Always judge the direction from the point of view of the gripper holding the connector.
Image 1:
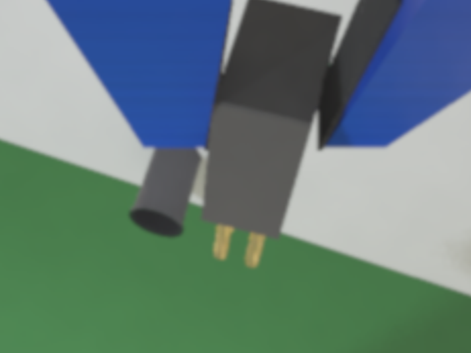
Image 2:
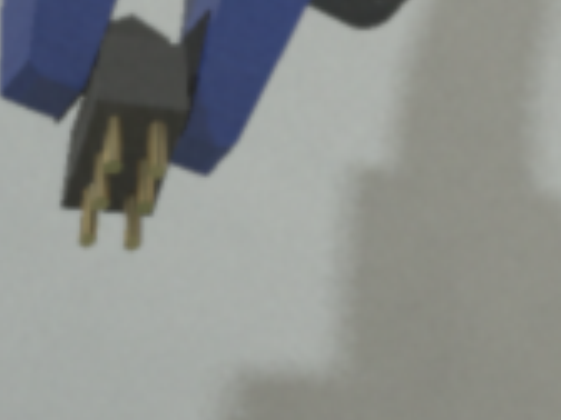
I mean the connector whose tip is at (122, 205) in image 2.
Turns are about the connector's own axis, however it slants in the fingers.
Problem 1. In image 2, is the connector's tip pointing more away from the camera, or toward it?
Toward
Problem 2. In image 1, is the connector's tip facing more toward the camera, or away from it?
Away
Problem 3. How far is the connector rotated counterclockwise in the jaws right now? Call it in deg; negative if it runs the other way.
-16
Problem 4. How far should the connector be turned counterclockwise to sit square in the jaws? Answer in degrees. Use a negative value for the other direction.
16
